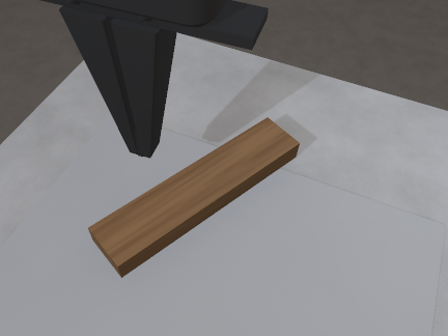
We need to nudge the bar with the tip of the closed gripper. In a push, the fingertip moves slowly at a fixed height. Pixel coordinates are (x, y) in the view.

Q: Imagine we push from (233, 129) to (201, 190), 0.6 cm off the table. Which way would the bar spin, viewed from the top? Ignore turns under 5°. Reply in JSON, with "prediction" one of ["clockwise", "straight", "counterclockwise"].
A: {"prediction": "clockwise"}
